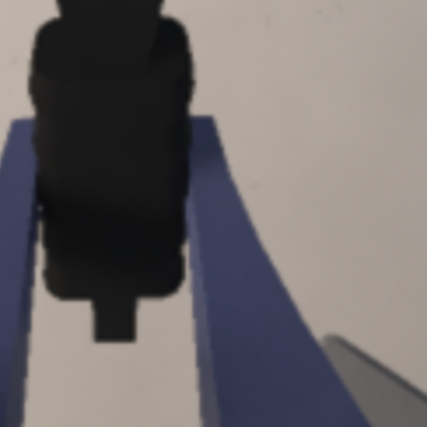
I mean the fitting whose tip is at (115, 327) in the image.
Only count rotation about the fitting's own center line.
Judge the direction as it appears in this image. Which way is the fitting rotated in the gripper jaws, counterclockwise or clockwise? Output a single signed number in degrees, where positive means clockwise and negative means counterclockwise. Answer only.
0
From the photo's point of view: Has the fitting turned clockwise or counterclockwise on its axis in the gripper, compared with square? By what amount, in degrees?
0 degrees
